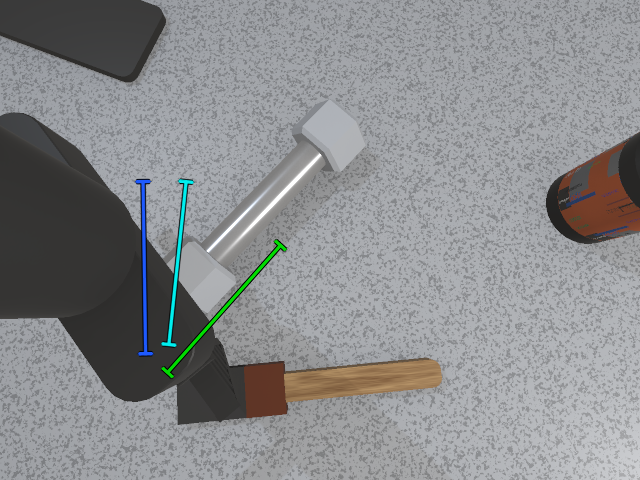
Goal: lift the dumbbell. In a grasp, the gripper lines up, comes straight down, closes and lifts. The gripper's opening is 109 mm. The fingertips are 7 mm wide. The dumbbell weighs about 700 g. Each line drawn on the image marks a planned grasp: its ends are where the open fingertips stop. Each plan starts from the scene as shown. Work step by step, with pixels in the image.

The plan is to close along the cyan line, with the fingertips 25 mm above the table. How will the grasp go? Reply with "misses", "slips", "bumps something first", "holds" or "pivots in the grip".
Open fingertips: (168, 344) and (186, 181)
Way in: clear.
The fingers overlap it by 16 mm from their tips.
They meet a corner or a slope.
That's too steep for friction to hold.
Answer: slips

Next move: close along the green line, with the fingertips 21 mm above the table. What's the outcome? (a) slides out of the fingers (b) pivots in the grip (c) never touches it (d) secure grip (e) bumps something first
Open fingertips: (167, 372) and (280, 245)
Way in: clear.
Between the pads: nothing. They close 3 mm to the side of it.
Answer: c
